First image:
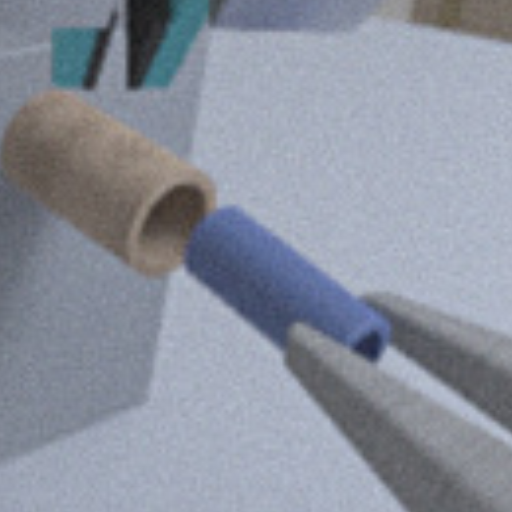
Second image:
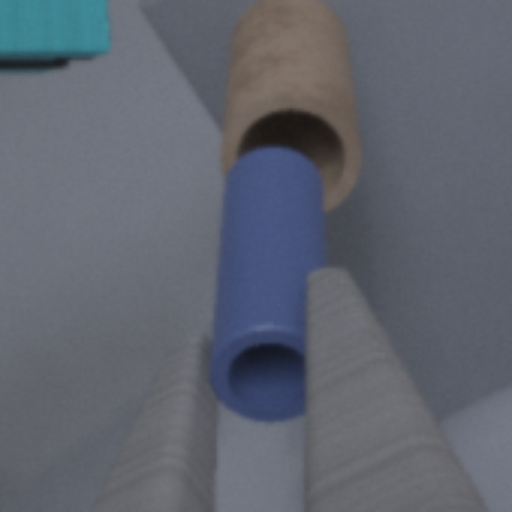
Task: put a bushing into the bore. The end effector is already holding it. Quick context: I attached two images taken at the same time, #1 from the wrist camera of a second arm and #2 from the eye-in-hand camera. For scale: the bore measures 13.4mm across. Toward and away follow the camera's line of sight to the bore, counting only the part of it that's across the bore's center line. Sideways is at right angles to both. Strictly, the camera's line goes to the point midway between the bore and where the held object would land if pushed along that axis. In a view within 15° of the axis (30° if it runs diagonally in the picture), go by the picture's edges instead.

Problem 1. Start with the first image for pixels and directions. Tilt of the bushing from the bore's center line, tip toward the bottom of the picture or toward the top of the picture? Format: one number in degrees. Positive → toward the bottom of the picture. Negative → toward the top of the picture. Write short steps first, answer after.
Tip at (215, 242)
20 mm back along its center line: (316, 322)
If it were straight, that would be at (322, 312)
The difference has a component of 11.5 px toward the bottom of the picture
At about 7.82 px/mm, that's 11.5 / 7.82 = 1.5 mm
Its rear end leans asin(1.5 / 20) = 4° that way, so its tip points toward the top of the picture
=> -4

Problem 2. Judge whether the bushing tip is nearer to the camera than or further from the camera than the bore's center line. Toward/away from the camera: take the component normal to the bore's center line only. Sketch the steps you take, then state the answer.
The first image: tip at (215, 242), bore at (173, 224)
The second image: tip at (273, 190), bore at (290, 158)
Let g be the gap along the axis, d the offset away from the first image's camera, and s the offset downward in the first image
s ≈ -1.2 mm
In the first image it looks 6.2 mm out along the axis: 0.8 g + 0.59 d = 6.2
In the second image it looks -2.0 mm across the axis (right is positive): 0.99 d - 0.11 s = -2.0
Solving: g = 9.3 mm, d = -2.2 mm
=> nearer
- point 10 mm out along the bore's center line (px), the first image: (221, 256)
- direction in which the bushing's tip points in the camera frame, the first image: [-0.53, -0.51, 0.68]
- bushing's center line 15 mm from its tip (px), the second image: (271, 280)
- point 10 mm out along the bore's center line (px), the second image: (291, 204)
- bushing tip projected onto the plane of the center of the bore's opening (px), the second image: (274, 147)
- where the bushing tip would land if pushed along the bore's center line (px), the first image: (170, 212)

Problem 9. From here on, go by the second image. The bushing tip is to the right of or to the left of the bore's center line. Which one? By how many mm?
2.1 mm left
